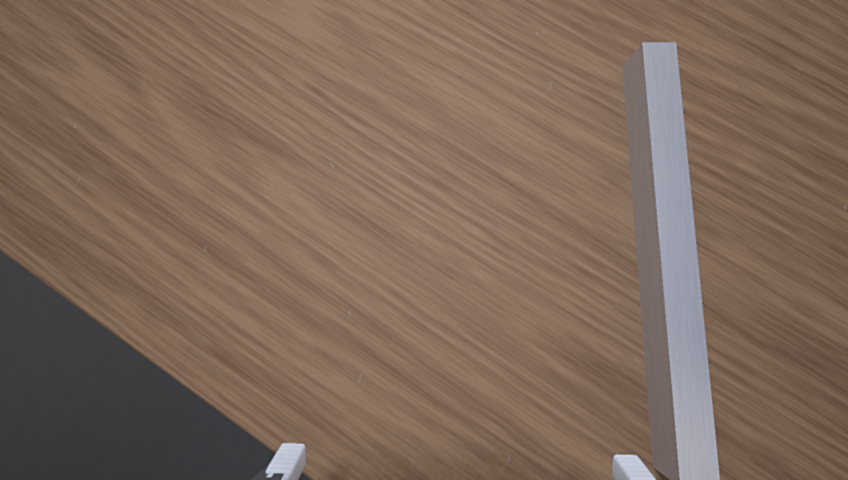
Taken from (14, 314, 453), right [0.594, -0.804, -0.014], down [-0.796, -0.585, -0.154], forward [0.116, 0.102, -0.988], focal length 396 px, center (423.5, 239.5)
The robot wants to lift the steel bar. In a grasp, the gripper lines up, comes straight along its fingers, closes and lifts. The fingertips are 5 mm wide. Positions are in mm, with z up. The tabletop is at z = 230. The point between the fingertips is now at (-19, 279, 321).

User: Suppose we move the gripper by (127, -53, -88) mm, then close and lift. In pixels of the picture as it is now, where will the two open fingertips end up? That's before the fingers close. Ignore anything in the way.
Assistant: (571, 259) and (745, 263)

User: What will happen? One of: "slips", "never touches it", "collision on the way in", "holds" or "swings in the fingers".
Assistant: holds

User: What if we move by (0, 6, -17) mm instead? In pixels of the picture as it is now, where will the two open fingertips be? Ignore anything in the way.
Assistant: (308, 425) and (575, 434)

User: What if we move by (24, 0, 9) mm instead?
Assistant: (346, 397) and (669, 407)

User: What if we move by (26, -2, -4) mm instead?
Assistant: (363, 384) and (653, 393)
